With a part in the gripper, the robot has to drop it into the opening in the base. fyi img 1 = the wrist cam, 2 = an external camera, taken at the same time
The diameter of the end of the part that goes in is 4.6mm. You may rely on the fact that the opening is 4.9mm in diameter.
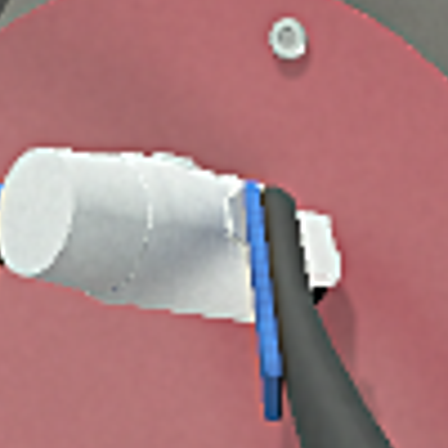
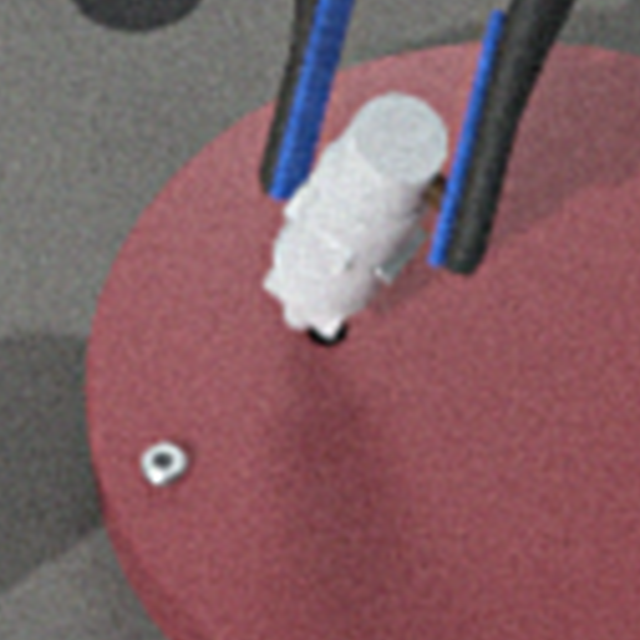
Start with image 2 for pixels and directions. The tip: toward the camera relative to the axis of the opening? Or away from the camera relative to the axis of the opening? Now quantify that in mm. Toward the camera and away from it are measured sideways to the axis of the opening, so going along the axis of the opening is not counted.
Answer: 1.3 mm away
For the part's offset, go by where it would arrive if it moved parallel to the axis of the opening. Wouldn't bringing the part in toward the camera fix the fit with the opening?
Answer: Yes
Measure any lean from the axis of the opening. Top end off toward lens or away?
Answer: toward
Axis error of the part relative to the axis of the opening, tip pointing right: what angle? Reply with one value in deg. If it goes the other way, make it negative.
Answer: -15
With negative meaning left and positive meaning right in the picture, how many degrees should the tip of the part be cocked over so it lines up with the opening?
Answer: 15°
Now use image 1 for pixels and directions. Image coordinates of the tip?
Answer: (326, 265)
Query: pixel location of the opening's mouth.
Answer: (307, 283)
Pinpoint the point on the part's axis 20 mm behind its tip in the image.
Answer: (221, 245)
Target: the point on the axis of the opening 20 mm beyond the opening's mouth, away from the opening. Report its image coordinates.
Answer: (257, 256)
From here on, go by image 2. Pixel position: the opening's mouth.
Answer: (327, 330)
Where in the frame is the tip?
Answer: (301, 312)
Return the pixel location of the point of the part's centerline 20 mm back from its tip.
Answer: (340, 245)
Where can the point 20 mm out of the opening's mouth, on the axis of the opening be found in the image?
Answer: (323, 225)
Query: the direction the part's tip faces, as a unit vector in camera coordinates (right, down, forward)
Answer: [-0.21, 0.56, 0.81]
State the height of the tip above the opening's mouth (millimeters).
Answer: 2.0
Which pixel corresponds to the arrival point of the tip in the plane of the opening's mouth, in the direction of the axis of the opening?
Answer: (302, 322)
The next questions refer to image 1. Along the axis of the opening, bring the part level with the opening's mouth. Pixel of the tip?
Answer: (330, 268)
